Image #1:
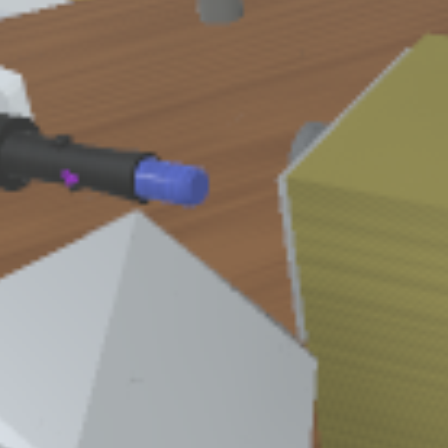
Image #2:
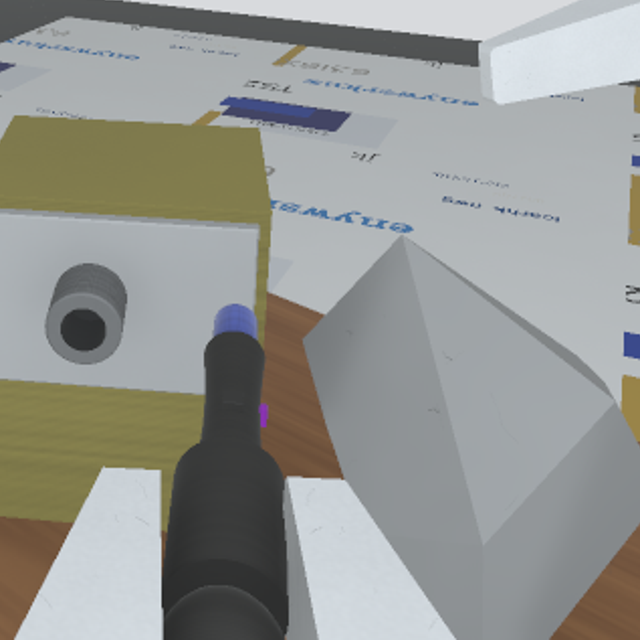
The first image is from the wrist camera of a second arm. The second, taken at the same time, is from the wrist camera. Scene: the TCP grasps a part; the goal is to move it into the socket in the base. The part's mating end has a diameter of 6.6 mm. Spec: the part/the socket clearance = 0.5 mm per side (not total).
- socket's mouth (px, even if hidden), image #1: [305, 156]
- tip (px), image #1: [199, 187]
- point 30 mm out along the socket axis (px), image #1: [165, 130]
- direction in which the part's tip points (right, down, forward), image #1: [0.87, 0.10, -0.48]
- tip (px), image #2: [236, 320]
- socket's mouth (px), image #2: [83, 330]
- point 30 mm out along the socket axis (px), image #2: [61, 432]
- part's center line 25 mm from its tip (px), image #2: [231, 414]
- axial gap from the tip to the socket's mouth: 6 mm
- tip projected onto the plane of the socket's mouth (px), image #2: [235, 303]
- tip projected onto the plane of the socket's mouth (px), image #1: [230, 194]
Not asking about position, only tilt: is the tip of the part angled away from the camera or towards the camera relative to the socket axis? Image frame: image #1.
towards
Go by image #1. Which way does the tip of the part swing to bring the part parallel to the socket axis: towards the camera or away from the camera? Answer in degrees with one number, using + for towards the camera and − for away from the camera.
-4
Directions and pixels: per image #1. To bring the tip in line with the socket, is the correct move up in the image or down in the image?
up
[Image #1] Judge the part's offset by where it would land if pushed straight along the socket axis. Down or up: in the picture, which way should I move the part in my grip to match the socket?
up
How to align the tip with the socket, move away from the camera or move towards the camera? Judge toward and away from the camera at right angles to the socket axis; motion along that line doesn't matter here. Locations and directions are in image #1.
away
